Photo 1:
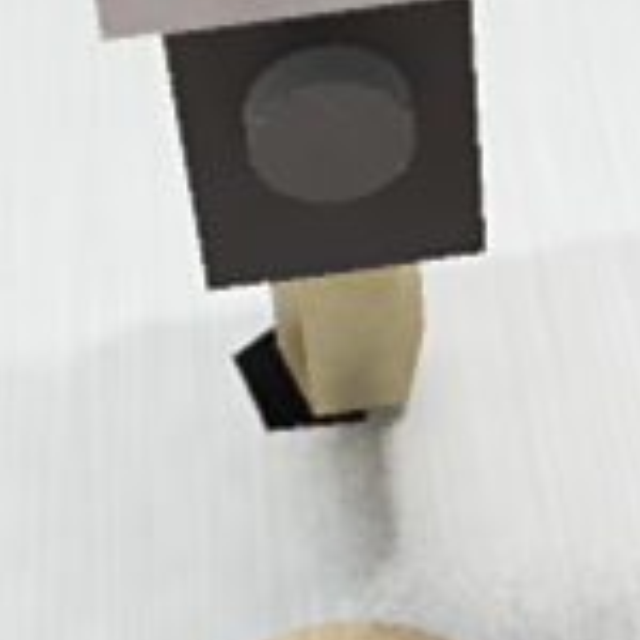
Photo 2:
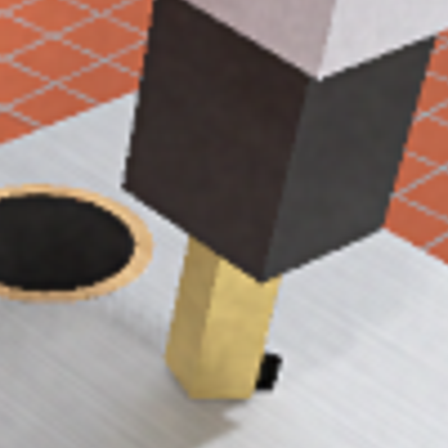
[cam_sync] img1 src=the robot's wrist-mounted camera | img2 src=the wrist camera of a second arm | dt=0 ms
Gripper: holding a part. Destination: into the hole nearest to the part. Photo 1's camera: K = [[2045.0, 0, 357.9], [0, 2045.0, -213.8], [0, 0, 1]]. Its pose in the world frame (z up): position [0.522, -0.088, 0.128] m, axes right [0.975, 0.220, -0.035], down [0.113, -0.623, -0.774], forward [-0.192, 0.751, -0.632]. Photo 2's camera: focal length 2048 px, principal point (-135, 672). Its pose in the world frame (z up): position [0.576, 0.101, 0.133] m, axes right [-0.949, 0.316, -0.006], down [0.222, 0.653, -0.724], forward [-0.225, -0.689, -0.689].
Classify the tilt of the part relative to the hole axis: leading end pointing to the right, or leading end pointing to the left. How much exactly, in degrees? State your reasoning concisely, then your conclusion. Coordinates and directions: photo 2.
Leading end at (213, 374)
30 mm back along its center line: (288, 42)
If it were straight, that would be at (259, 35)
The difference has a component of 29.6 px to the right
At about 13.89 px/mm, that's 29.6 / 13.89 = 2.1 mm
Its top leans asin(2.1 / 30) = 4° that way, so its leading end points to the left
Final answer: left, 4 deg
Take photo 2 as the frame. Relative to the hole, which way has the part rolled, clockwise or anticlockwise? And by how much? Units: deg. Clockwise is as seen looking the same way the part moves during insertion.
anticlockwise, 1 deg
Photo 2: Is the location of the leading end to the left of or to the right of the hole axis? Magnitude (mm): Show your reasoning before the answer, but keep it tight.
Leading end at (213, 374), hole at (234, 367)
Gap along the axis ≈ 0.4 mm
Pushed straight in, it lands at (213, 378)
Its miss has a component of 19.5 px to the left
Scale that way ≈ 12.1 px/mm
Offset = 19.5 / 12.1 = 1.6 mm
Final answer: left, 1.6 mm
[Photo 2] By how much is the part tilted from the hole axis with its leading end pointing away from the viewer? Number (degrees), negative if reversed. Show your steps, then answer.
If it were straight, the part would be seen about 55° from end-on
It's seen about 54° from end-on
Its top leans 55 - 54 = 1° toward the viewer, so its leading end points away from the viewer
Final answer: 1
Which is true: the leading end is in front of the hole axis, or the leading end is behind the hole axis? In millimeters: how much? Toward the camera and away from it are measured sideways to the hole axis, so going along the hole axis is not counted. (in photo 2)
in front, 1.9 mm
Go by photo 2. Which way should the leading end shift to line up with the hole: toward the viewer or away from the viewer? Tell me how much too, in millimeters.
away, 1.9 mm
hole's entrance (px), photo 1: (310, 369)
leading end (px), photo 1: (355, 359)
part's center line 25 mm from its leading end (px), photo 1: (315, 21)
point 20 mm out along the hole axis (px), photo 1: (290, 125)
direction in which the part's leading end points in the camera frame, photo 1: [0.08, 0.81, 0.58]
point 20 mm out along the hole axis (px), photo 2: (265, 152)
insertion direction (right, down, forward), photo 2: [0.01, 0.72, 0.69]
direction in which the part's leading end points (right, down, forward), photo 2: [-0.06, 0.70, 0.71]
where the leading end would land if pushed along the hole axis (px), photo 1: (355, 363)
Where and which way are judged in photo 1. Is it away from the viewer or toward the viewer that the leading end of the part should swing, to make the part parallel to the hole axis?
away
